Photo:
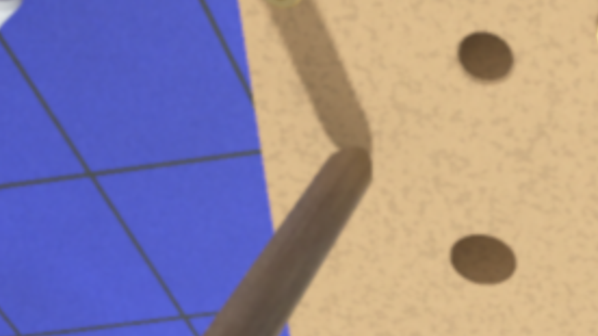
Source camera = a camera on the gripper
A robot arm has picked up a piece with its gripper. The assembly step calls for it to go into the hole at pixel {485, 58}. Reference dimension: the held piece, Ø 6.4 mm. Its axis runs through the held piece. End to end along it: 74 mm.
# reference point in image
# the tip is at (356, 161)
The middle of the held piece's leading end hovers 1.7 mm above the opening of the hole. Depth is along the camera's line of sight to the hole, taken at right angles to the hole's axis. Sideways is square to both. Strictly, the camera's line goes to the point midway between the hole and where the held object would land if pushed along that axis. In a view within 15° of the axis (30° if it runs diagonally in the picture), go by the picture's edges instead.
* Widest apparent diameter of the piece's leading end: 35 px
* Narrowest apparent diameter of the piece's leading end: 28 px
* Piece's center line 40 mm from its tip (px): (258, 310)
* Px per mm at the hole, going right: 8.1
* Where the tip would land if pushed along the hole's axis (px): (358, 154)
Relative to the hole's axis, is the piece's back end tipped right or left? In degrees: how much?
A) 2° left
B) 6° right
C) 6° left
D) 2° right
C
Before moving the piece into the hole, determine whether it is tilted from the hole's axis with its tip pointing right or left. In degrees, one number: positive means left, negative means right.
-6
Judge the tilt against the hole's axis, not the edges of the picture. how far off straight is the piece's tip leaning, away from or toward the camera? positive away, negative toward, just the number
+11°
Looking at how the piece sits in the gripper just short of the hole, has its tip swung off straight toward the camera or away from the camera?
Its tip has swung 11° away from the camera.
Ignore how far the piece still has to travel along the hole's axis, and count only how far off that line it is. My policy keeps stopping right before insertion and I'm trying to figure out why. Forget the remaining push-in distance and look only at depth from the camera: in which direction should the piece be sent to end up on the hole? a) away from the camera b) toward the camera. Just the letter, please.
b
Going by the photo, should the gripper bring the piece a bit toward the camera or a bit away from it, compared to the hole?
A bit toward the camera, 21 mm.
